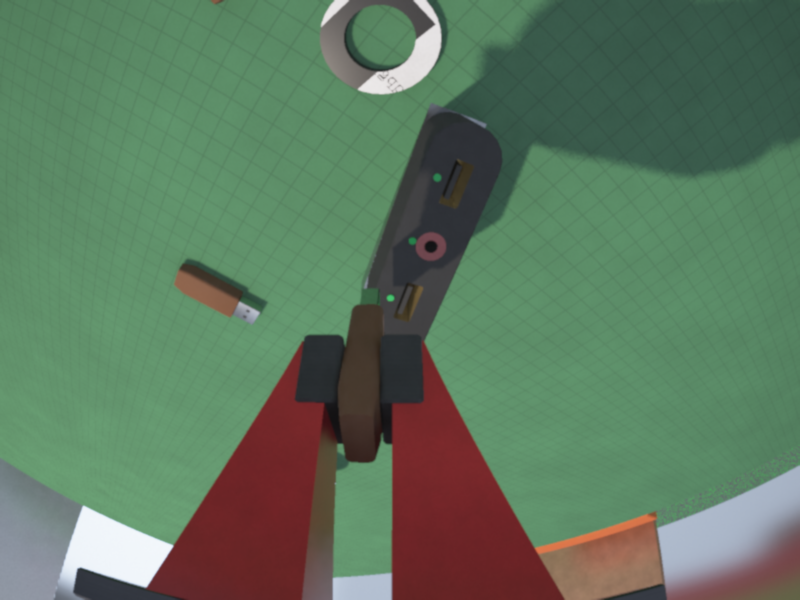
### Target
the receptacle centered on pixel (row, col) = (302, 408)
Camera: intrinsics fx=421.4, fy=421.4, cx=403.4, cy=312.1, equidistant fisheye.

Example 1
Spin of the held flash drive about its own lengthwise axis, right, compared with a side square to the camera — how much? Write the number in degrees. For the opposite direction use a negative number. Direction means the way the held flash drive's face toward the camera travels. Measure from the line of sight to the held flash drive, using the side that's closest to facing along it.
-8

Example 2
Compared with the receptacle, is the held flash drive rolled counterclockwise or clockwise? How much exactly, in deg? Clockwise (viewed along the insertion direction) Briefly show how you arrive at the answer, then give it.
Across its tip, its midline runs from (363, 308) to (380, 308)
Matched to the receptacle, that would run from (363, 305) to (379, 310)
So it's rolled about 19° counterclockwise
Answer: Counterclockwise, 19°

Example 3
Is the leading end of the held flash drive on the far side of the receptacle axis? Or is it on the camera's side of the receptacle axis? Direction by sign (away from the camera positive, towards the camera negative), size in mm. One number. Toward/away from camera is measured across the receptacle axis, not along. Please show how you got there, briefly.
Tip at (371, 308), receptacle at (408, 302)
Gap along the axis ≈ 10.6 mm
Pushed straight in, it lands at (373, 289)
Its miss has a component of 12.3 px towards the camera
Scale that way ≈ 3.02 px/mm
Offset = 12.3 / 3.02 = 4.1 mm
Answer: -4.1

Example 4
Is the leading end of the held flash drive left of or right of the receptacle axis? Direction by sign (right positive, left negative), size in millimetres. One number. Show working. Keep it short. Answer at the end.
Tip at (371, 308), receptacle at (408, 302)
Gap along the axis ≈ 10.6 mm
Pushed straight in, it lands at (373, 289)
Its miss has a component of 34.7 px left
Scale that way ≈ 3.46 px/mm
Offset = 34.7 / 3.46 = 10.0 mm
Answer: -10.0
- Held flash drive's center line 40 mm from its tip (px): (360, 416)
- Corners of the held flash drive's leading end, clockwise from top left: (362, 288), (379, 288), (380, 327), (364, 327)
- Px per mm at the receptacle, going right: 3.4
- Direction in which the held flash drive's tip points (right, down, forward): [-0.01, -0.52, 0.86]
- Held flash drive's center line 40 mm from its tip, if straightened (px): (360, 416)
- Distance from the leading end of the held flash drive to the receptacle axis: 10.8 mm
